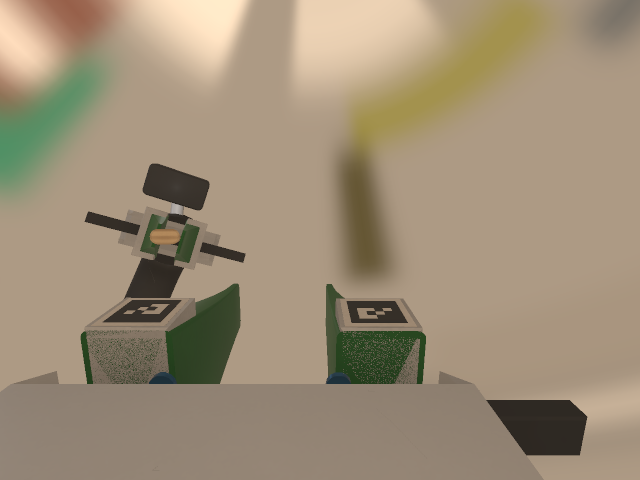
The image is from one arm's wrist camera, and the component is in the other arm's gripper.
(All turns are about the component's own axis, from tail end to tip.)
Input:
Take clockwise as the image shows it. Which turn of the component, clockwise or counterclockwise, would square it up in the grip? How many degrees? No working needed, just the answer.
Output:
17 degrees clockwise
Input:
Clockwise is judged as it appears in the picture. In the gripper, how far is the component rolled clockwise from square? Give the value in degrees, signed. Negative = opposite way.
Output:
-17
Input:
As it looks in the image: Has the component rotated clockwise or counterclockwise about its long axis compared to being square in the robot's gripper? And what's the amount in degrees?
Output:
17 degrees counterclockwise
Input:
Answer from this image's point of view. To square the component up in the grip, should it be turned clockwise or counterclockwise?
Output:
clockwise
